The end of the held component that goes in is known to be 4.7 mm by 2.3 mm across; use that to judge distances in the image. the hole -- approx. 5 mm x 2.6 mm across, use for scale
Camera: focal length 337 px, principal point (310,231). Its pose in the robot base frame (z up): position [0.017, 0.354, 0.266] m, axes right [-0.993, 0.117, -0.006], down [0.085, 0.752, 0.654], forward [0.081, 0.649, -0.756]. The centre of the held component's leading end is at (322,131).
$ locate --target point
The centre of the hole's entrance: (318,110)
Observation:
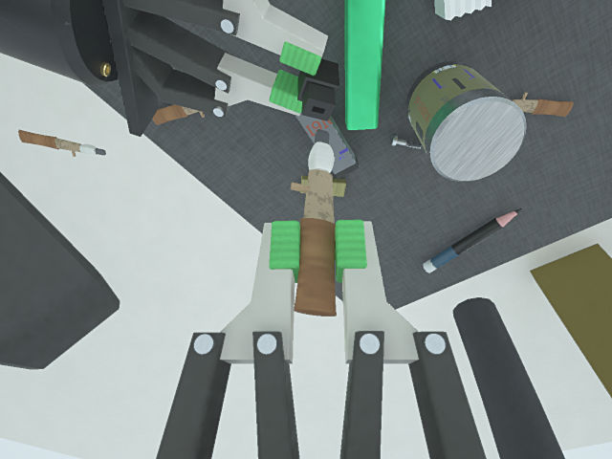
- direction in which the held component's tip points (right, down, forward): [0.04, -0.87, 0.49]
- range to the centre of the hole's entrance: 13.9 cm
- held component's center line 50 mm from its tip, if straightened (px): (325,259)
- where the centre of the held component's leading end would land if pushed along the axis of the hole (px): (321,104)
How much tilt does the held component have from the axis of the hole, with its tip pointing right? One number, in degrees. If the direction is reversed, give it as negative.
2.5
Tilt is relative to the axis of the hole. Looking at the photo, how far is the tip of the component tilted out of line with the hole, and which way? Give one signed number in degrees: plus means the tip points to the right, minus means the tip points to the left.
2.5°
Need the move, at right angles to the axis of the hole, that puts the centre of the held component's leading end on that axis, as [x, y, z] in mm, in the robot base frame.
[1.4, 2.6, -1.0]
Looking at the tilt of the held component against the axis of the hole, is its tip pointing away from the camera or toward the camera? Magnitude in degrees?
away, 1.4 degrees
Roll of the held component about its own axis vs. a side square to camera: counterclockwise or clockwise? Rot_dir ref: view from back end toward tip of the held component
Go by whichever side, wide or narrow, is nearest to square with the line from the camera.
clockwise
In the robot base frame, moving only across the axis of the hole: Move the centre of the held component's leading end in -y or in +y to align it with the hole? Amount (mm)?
+y, 3 mm
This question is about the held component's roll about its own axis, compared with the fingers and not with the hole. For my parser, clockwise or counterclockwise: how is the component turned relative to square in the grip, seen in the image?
clockwise
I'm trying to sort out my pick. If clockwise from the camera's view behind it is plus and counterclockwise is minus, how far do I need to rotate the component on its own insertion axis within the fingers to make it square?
-20.2°
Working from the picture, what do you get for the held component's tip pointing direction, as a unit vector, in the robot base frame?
[-0.08, -0.33, -0.94]
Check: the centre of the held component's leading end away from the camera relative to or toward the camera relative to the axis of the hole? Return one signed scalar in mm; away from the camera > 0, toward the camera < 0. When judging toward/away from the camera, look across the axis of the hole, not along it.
-3
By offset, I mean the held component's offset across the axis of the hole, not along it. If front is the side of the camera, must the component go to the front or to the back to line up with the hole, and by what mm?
To the back, 3 mm.
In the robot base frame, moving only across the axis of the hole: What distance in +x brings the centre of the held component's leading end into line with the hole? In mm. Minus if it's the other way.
1
